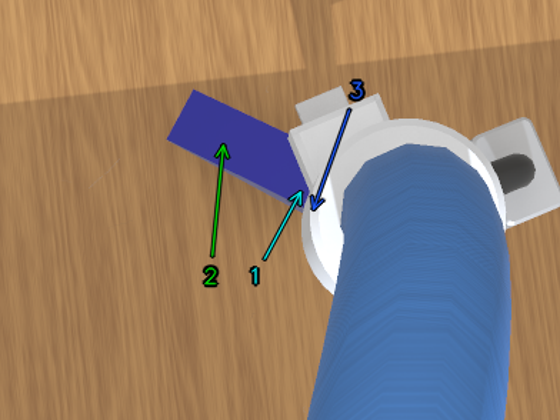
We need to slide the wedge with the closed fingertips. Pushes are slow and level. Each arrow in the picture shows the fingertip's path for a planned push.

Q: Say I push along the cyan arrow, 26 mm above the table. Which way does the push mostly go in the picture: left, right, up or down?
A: up

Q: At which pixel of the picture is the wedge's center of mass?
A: [268, 159]

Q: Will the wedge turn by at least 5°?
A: Yes
